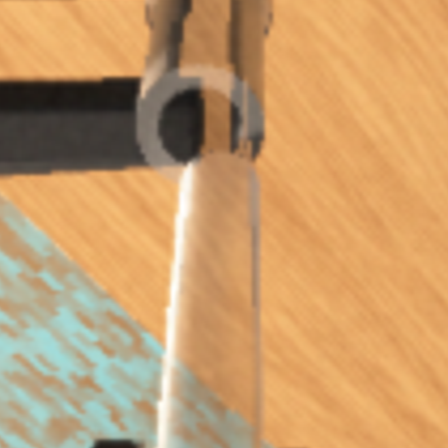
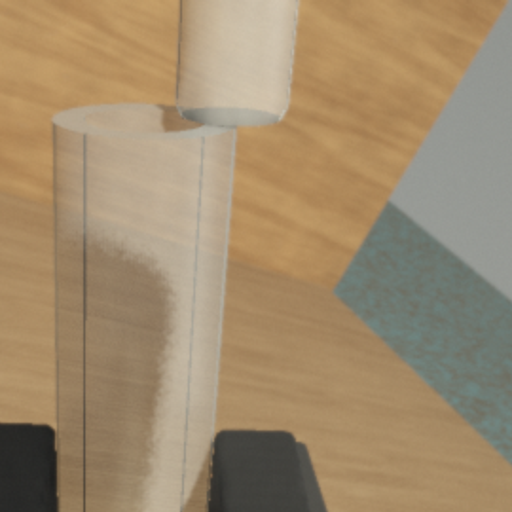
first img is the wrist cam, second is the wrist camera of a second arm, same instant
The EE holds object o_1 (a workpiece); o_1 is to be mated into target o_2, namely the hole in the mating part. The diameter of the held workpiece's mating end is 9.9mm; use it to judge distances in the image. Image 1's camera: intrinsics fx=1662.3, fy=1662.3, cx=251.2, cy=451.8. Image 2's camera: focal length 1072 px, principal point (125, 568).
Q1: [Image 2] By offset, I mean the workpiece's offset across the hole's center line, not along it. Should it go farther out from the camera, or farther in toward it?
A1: Farther in toward the camera, 2.4 mm.

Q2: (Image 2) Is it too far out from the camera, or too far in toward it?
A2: Too far out from the camera, 2.4 mm.

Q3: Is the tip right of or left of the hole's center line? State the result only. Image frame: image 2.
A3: right

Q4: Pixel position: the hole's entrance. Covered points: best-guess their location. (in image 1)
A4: (200, 127)

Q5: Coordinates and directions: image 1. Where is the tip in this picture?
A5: (220, 184)

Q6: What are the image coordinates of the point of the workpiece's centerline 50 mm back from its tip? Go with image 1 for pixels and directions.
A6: (212, 383)

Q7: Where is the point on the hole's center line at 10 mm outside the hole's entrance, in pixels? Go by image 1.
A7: (198, 159)

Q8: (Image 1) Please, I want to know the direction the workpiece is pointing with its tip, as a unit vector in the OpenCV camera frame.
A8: [0.00, -0.53, 0.85]

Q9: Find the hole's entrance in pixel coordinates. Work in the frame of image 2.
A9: (144, 120)

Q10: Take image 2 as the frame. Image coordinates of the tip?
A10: (230, 116)

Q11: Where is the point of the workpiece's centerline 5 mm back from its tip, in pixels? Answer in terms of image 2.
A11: (235, 53)

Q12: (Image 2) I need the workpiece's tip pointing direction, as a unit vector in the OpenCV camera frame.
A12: [-0.02, 0.84, 0.54]

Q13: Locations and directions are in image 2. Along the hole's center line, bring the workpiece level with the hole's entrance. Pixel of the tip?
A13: (230, 118)

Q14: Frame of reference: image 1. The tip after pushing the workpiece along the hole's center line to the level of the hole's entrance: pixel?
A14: (220, 184)

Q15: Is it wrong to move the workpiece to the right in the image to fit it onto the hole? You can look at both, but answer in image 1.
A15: Yes

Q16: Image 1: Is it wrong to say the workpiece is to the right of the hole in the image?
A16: No
